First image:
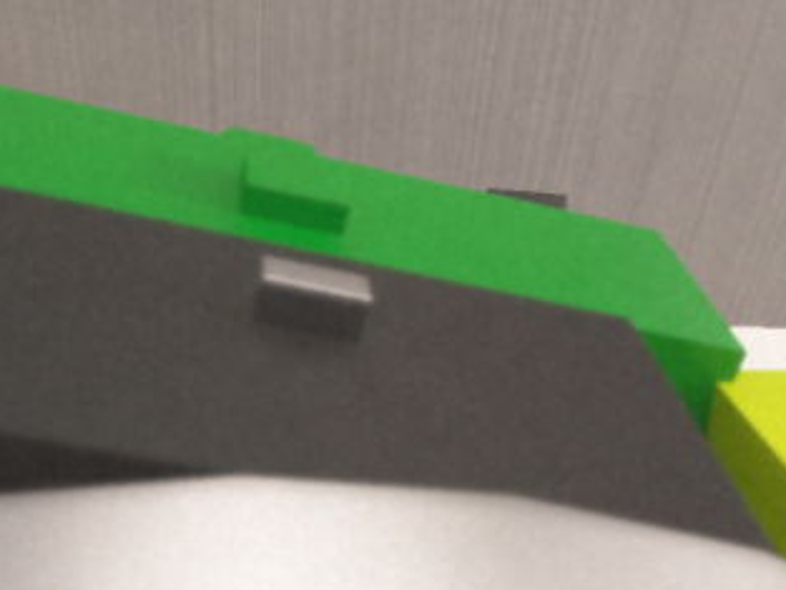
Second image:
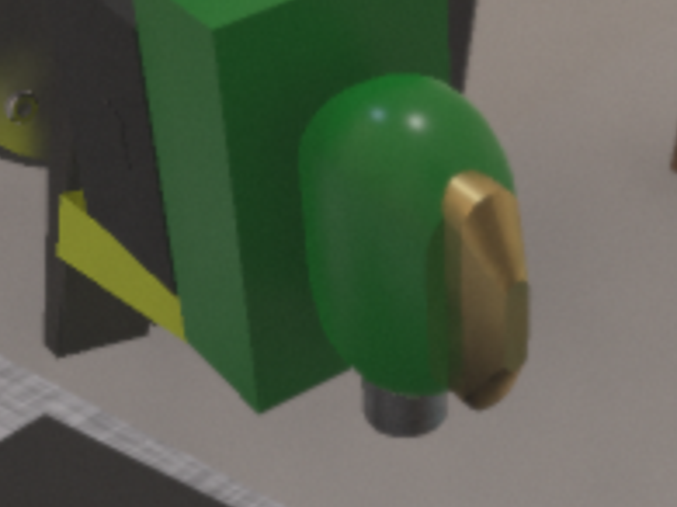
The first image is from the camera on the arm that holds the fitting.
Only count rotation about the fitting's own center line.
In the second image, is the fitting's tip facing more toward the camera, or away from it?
Toward

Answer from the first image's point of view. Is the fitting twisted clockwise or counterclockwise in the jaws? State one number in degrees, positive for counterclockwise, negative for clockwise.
-13

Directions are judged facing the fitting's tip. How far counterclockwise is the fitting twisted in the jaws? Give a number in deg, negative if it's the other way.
13

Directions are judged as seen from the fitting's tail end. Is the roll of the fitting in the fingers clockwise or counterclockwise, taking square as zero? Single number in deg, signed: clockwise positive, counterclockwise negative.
13
